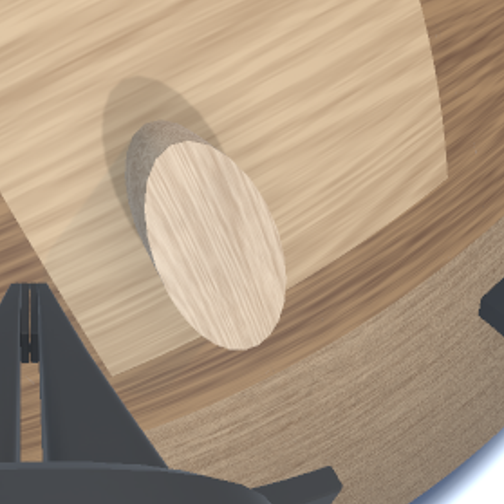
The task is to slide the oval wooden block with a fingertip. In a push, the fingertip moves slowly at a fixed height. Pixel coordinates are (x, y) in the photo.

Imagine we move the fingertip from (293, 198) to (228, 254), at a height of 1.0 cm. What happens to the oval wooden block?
It slides, and turns clockwise by about 25° (seen from above).
